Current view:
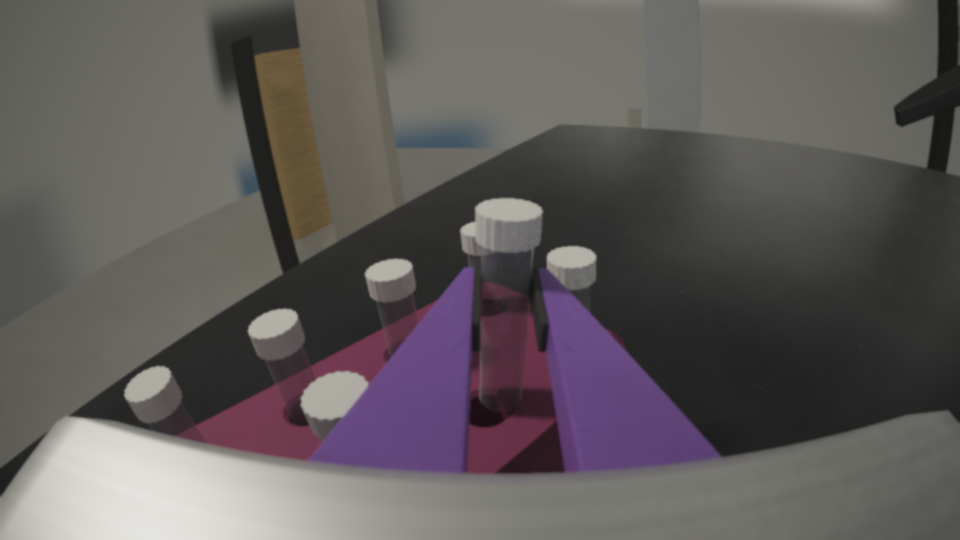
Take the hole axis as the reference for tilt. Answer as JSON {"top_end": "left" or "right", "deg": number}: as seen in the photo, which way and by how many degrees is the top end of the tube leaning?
{"top_end": "right", "deg": 6}
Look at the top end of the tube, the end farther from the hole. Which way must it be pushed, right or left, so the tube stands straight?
Left
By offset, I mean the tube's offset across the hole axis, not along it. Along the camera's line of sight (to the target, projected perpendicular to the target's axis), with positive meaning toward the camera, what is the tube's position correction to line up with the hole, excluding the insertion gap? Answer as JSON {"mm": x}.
{"mm": 2.1}
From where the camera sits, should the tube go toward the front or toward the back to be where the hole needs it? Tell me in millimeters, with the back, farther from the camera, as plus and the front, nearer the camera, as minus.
-2.1 mm
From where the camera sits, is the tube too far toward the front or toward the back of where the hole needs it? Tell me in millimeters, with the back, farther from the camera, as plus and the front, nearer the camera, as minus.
+2.1 mm
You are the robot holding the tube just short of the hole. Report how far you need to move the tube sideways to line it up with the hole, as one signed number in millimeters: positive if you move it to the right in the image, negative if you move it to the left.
-4.4 mm
